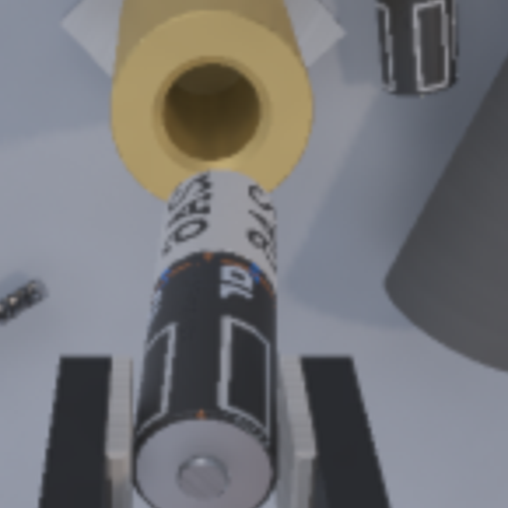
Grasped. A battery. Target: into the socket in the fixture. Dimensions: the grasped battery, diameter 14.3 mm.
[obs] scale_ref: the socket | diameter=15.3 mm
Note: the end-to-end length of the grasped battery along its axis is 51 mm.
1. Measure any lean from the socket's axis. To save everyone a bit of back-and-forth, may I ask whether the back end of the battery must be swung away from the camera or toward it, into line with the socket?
Toward

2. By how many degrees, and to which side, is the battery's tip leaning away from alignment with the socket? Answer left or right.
4 degrees, right

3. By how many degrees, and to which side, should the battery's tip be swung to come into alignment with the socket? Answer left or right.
4 degrees, left

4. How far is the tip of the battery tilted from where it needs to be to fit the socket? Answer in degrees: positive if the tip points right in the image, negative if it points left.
+4°
